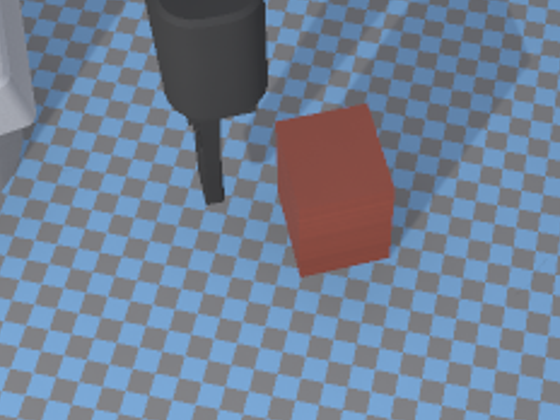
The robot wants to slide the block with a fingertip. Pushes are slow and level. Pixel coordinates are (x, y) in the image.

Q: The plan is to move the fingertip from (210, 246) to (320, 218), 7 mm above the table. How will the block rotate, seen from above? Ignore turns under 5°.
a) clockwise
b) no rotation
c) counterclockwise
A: b
